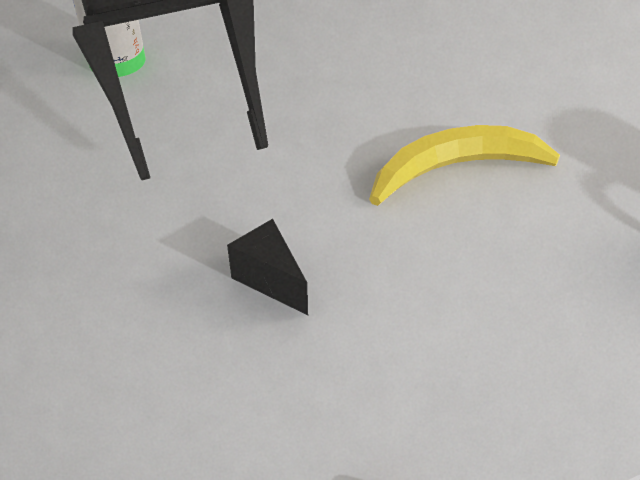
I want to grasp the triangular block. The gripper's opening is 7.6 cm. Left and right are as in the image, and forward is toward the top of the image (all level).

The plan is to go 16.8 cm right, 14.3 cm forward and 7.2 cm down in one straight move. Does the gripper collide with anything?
No
